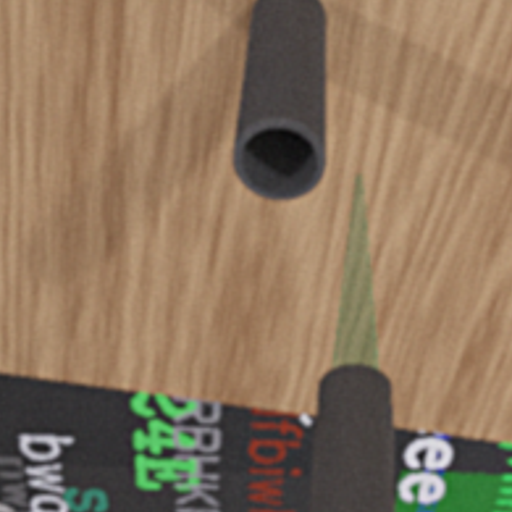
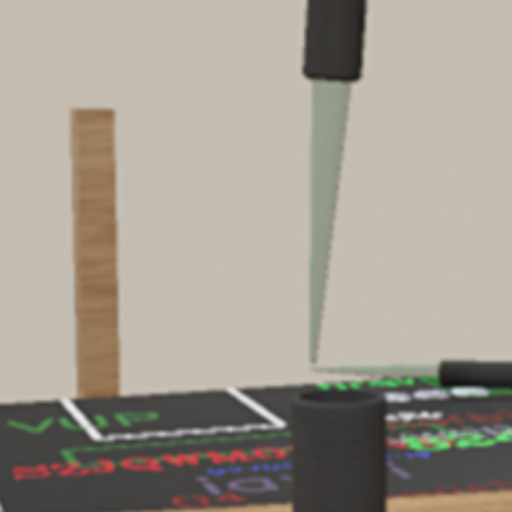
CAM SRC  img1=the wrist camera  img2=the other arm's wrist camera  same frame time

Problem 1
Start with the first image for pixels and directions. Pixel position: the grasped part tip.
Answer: (359, 177)
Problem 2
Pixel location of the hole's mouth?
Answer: (279, 161)
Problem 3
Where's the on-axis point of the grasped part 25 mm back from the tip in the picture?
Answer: (357, 265)
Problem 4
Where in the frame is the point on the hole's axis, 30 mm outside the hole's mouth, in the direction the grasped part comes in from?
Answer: (272, 257)
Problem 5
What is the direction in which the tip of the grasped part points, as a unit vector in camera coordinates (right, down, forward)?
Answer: [-0.01, -0.72, 0.69]
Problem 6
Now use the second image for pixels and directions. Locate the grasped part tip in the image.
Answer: (312, 362)
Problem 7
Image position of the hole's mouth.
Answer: (338, 396)
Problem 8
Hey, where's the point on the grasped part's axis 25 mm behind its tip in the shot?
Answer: (321, 229)
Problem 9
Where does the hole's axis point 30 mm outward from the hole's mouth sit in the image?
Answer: (337, 229)
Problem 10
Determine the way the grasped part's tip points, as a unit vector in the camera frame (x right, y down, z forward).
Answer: [-0.07, 0.99, 0.11]
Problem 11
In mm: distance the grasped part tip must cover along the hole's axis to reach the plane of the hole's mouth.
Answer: 4 mm
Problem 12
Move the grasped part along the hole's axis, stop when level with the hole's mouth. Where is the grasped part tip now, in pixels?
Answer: (312, 383)
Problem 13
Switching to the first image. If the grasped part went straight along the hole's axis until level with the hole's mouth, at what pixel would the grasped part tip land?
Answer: (359, 165)
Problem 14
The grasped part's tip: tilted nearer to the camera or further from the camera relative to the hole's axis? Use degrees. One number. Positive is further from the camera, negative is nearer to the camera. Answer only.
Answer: -4
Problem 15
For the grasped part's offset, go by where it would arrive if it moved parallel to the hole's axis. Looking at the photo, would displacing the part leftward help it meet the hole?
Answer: Yes
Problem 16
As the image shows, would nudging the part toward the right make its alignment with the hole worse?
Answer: Yes
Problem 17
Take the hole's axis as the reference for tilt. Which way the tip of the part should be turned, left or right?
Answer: It should be turned to the left.
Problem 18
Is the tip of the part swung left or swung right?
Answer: It's swung right.
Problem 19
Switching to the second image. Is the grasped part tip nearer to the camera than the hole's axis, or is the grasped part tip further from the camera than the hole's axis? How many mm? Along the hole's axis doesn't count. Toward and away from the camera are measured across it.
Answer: 14 mm further
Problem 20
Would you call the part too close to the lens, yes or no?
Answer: No
